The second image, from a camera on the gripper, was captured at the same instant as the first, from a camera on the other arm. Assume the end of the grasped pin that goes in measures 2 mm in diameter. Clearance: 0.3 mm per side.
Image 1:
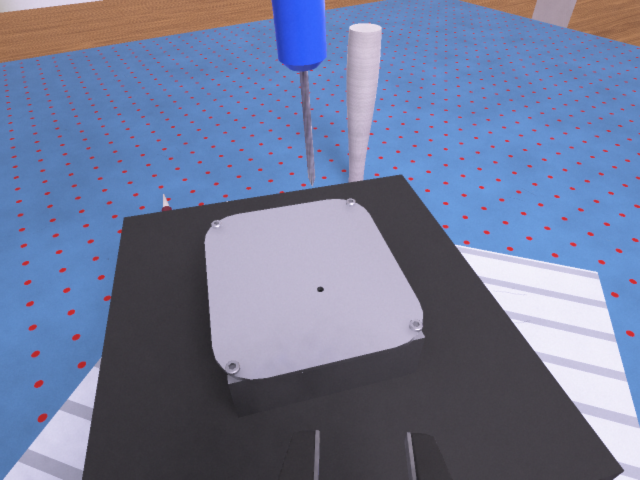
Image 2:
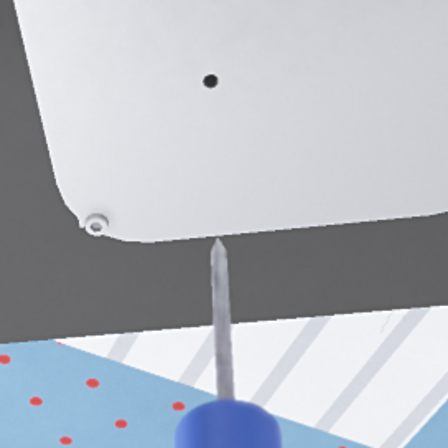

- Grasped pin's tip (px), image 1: (312, 186)
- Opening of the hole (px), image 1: (320, 289)
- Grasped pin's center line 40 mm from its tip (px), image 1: (300, 34)
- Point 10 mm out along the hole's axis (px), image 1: (320, 269)
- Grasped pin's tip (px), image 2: (217, 239)
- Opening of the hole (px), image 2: (210, 81)
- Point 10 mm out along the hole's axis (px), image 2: (212, 113)
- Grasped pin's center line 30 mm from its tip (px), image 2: (226, 402)
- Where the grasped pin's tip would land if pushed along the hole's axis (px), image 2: (210, 69)
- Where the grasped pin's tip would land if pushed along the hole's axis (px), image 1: (314, 290)

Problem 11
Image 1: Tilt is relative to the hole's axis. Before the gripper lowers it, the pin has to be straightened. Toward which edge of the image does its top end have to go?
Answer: Right

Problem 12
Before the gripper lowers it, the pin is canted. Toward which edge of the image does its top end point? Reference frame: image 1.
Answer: Left

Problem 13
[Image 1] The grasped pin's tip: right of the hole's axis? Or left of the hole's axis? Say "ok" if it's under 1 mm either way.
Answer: Left
